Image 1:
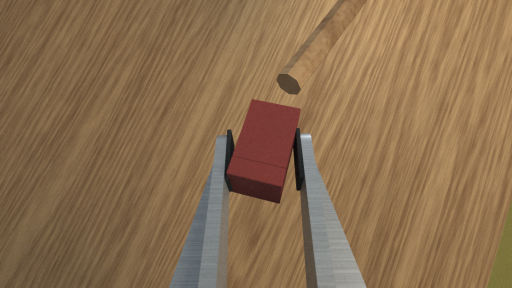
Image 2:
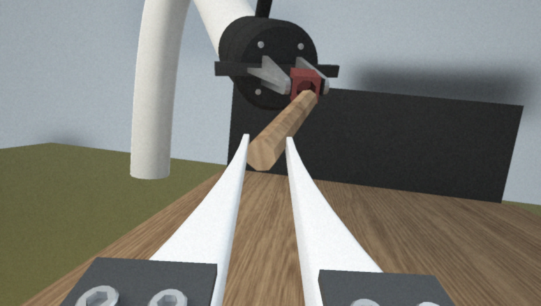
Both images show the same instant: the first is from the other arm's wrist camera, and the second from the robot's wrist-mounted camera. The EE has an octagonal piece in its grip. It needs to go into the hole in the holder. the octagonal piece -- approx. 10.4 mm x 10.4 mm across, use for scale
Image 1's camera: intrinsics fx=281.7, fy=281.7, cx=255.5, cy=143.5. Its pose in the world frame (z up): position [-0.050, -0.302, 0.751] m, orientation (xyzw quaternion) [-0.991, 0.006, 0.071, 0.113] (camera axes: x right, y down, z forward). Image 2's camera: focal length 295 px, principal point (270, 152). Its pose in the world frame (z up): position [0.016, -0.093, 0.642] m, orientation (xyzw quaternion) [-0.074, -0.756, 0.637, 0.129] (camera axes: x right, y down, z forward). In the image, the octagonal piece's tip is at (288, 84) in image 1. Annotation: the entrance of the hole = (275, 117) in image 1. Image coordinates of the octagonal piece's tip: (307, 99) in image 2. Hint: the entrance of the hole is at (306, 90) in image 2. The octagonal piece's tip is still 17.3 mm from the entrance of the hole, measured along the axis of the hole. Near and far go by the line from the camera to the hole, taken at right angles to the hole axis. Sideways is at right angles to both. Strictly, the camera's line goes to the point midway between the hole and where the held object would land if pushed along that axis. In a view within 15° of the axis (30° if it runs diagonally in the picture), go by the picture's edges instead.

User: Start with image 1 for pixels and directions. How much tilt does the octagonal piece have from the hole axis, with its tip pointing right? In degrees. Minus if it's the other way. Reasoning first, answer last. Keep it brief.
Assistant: Tip at (288, 84)
50 mm back along its center line: (344, 12)
If it were straight, that would be at (310, 5)
The difference has a component of 33.7 px right
At about 2.15 px/mm, that's 33.7 / 2.15 = 15.7 mm
Its back end leans asin(15.7 / 50) = 18° that way, so its tip points left
=> -18

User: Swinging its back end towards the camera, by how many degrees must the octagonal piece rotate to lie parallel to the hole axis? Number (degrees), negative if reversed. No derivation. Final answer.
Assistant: -3
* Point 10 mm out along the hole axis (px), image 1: (281, 96)
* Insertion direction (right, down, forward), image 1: [-0.26, 0.85, -0.46]
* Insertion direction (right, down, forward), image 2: [-0.02, -0.44, 0.90]
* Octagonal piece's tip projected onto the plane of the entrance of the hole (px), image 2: (304, 91)
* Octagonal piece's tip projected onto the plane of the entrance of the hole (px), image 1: (278, 120)
